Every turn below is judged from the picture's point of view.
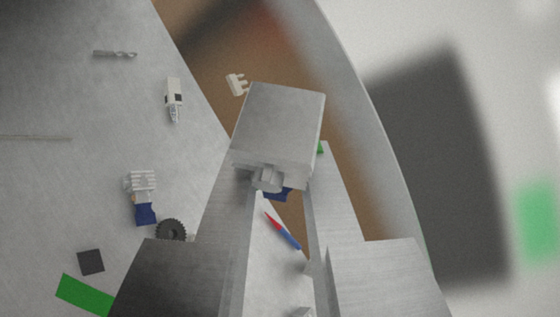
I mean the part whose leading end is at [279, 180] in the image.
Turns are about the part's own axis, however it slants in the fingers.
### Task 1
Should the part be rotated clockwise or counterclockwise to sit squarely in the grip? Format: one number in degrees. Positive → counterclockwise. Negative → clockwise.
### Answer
12.5
